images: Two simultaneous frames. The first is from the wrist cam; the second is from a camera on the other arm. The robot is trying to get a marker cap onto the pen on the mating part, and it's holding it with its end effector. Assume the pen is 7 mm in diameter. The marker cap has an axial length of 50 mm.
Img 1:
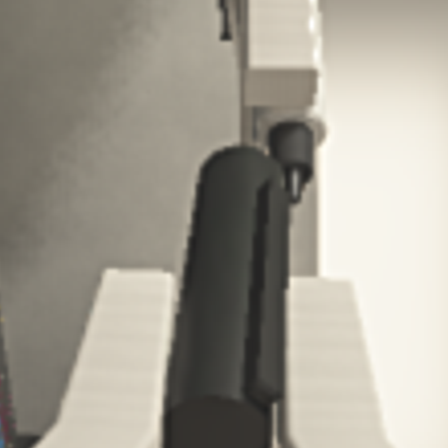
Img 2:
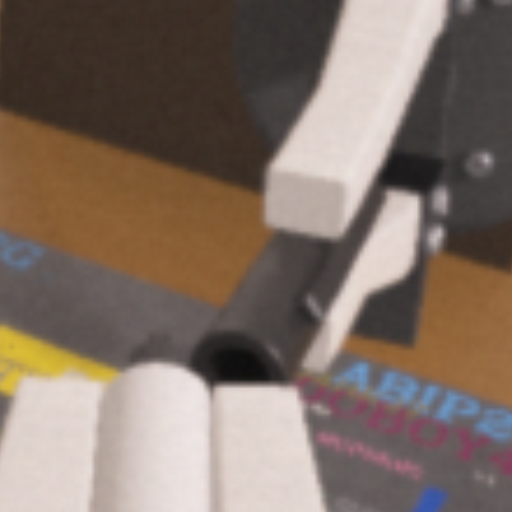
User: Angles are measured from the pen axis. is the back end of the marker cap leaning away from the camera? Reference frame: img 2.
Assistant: yes
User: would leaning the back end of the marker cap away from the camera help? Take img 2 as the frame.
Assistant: no
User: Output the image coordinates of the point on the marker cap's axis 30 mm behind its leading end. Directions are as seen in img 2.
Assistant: [304, 265]
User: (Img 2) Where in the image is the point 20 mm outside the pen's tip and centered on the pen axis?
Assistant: [162, 243]
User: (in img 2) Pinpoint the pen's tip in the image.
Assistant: [159, 337]
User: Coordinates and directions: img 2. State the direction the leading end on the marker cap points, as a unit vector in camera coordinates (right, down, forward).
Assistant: [-0.33, 0.35, -0.88]
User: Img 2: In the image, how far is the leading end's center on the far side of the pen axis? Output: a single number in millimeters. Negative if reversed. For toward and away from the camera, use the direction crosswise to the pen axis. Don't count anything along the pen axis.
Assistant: 8
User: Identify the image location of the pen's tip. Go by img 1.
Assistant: [293, 200]
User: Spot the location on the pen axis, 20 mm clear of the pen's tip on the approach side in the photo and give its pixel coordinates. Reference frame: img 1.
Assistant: [297, 319]
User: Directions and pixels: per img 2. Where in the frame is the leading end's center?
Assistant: [237, 376]
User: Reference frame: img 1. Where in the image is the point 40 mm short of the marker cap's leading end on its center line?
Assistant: [221, 376]
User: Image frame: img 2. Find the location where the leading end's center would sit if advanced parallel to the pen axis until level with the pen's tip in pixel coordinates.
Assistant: [238, 397]
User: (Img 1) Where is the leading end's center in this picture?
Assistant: [241, 181]
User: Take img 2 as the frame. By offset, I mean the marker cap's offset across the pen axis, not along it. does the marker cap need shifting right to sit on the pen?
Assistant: no
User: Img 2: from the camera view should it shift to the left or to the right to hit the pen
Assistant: to the left
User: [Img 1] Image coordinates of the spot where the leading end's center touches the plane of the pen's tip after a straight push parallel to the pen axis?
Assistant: [240, 159]
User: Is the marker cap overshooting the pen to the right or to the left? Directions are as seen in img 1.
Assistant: left
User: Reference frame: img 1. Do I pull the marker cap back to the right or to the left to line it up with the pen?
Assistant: right
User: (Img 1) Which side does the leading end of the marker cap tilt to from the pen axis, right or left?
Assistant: right
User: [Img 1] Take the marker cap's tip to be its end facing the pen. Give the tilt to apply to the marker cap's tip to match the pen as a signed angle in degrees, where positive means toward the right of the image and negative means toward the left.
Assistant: -2.6°
